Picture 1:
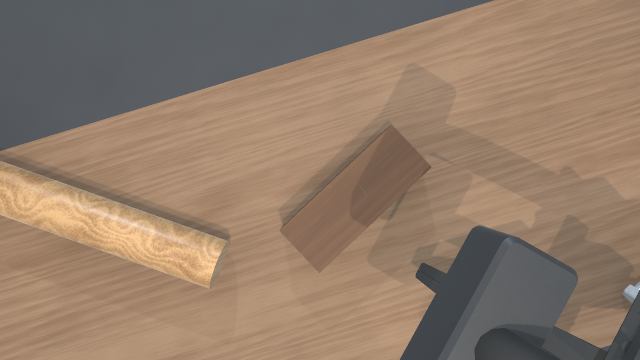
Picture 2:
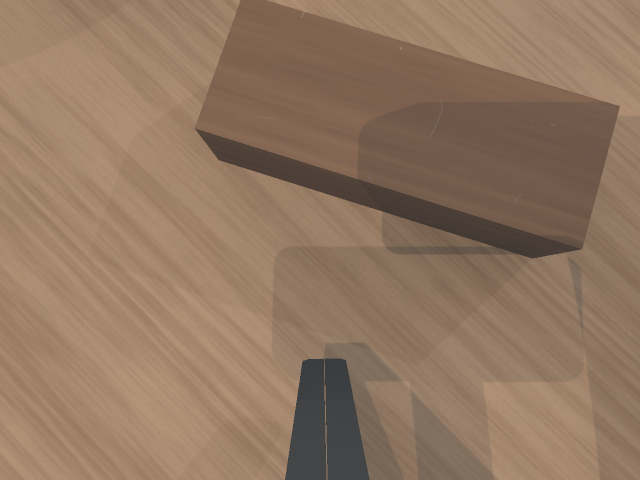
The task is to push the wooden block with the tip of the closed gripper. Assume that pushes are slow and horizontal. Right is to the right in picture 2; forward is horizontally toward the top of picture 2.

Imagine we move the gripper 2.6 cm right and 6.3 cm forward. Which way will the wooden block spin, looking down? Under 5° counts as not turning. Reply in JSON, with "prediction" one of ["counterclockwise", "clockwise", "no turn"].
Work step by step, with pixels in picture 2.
The push goes from (324, 368) to (431, 100).
In picture 2, it goes mostly up.
The center of mass is at (398, 135).
The push's line passes right of the center of mass.
Pushing up, right of the center of mass, turns it counterclockwise.
Answer: {"prediction": "counterclockwise"}

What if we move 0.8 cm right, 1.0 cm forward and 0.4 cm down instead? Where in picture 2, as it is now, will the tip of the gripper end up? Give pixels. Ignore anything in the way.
(360, 322)

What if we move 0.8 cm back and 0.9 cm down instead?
(324, 398)

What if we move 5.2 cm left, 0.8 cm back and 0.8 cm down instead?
(110, 399)
